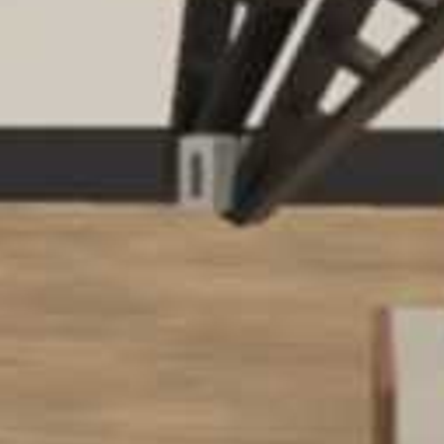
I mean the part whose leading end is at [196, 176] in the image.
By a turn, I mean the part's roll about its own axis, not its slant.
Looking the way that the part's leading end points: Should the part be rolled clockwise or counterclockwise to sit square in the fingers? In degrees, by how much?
28 deg counterclockwise
